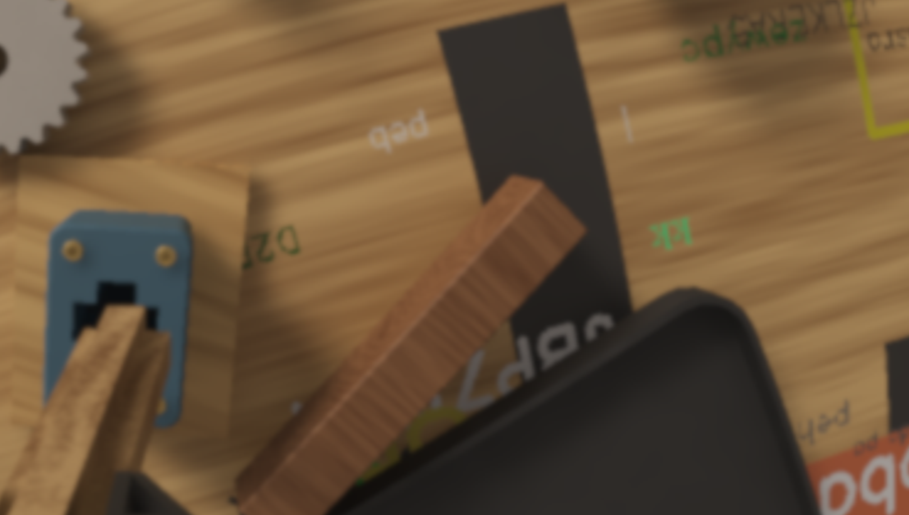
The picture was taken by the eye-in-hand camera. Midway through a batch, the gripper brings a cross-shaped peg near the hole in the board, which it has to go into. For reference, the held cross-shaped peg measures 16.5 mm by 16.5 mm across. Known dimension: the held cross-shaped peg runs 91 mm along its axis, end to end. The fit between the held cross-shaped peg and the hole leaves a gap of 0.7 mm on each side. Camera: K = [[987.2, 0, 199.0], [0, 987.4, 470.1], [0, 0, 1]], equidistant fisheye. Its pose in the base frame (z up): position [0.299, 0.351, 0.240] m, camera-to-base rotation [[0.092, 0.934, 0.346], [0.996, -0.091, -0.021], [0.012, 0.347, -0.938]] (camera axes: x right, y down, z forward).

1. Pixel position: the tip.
x=127, y=347
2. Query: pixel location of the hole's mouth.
x=114, y=323
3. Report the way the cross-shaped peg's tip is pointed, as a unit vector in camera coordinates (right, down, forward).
[0.09, -0.50, 0.86]
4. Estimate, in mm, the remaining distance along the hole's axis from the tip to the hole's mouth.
Unclear when looking along the axis: about 9 to 30 mm. A look from the side would help.
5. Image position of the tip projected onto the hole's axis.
x=108, y=343
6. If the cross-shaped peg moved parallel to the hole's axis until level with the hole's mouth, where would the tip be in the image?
x=132, y=327
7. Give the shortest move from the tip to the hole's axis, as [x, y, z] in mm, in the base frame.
[-1.1, -3.7, 0.0]
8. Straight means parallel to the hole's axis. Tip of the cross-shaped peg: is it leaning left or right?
Right.
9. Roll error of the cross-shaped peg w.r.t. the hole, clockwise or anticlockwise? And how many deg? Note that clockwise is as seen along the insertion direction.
Anticlockwise, 4°
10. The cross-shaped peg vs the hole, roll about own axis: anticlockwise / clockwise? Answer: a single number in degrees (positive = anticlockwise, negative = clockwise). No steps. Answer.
+4
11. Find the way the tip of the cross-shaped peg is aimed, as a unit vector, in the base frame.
[-0.16, 0.12, -0.98]
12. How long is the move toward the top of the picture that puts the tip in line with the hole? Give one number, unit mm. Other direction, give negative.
+0.8
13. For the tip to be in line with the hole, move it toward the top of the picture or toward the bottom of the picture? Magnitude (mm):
Up, 0.8 mm
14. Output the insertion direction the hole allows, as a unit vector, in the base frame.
[0.00, 0.00, -1.00]
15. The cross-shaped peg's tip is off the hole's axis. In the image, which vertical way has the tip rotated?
Up
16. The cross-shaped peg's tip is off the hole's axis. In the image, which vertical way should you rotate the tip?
Down
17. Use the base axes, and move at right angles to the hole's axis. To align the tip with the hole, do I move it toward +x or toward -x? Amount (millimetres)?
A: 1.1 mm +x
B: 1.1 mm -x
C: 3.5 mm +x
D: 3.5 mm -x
B
